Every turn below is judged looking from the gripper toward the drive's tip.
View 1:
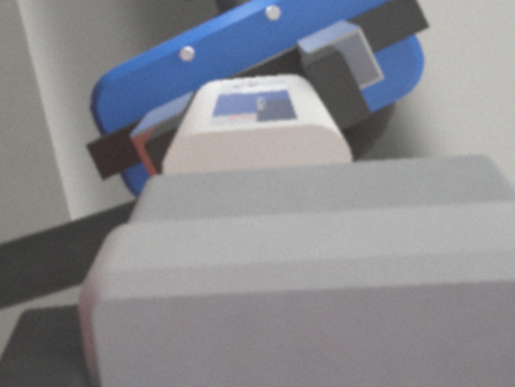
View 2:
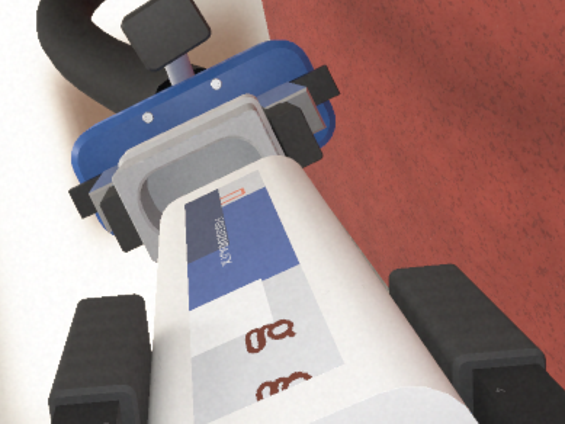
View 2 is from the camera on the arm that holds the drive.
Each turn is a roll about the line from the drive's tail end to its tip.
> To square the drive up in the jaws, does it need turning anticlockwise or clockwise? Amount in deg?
21 degrees clockwise
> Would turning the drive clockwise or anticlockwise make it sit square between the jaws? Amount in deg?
21 degrees clockwise
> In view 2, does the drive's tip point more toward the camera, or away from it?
Away
